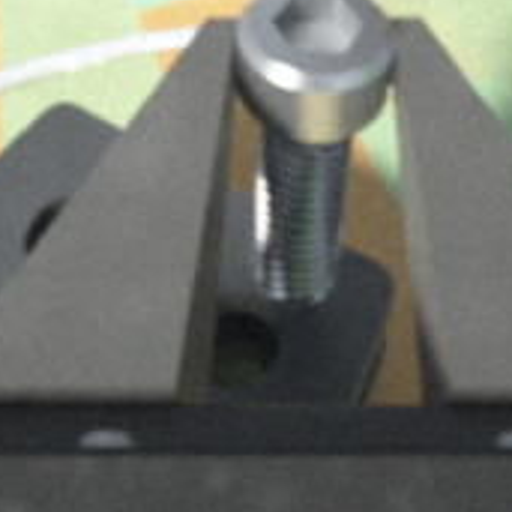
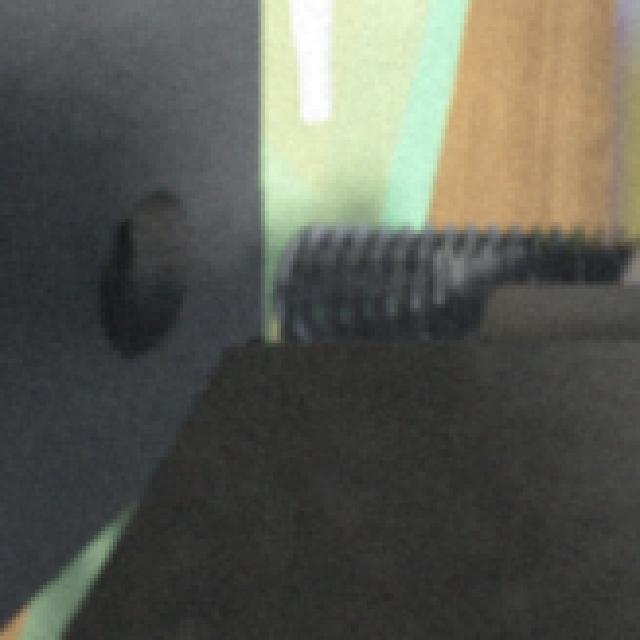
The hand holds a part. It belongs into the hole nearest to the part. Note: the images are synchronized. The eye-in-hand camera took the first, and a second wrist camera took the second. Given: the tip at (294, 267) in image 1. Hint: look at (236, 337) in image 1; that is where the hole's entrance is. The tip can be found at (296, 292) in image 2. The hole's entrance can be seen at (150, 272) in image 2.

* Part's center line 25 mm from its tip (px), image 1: (303, 174)
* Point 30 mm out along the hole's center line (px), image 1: (234, 235)
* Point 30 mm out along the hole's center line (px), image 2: (437, 270)
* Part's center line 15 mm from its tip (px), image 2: (426, 291)
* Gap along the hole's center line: 10.5 mm
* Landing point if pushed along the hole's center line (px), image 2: (205, 293)
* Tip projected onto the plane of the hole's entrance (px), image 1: (292, 299)
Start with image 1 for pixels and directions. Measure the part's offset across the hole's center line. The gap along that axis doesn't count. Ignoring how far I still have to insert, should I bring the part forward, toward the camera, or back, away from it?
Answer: I should bring it forward.
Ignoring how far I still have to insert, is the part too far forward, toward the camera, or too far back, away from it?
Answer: It's too far back.
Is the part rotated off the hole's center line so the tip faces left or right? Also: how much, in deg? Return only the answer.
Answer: 2.1 degrees left
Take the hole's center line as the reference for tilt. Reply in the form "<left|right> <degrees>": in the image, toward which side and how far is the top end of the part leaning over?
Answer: right 2.1
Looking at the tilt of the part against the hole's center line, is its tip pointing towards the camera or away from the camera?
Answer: Towards
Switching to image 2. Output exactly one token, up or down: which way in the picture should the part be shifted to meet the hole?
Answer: up
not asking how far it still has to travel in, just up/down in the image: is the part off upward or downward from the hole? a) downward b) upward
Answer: a
